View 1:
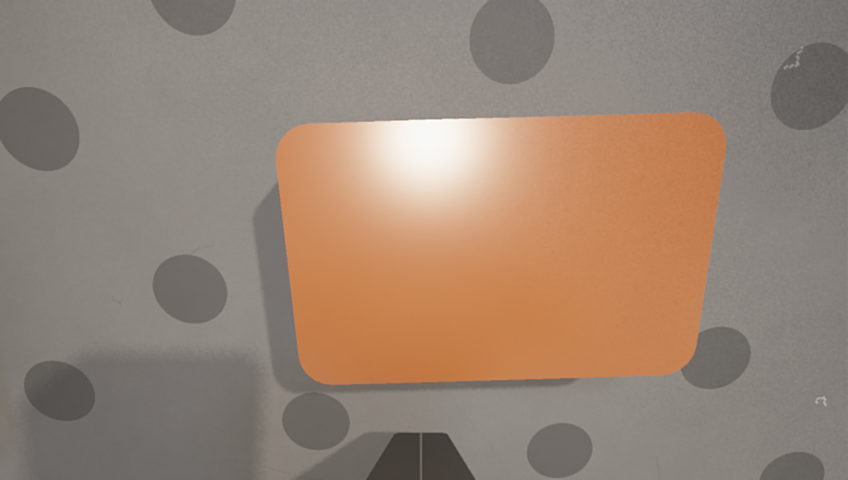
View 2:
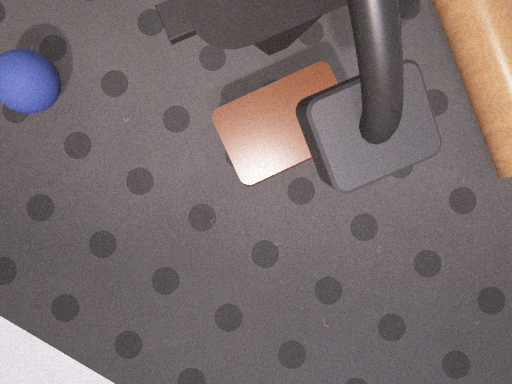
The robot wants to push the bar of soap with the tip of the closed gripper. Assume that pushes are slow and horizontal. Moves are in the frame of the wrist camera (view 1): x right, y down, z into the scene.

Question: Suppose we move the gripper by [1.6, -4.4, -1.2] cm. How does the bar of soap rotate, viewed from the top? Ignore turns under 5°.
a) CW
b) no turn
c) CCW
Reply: b

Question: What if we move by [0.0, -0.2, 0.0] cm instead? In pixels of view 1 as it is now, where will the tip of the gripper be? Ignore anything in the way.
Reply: [420, 432]
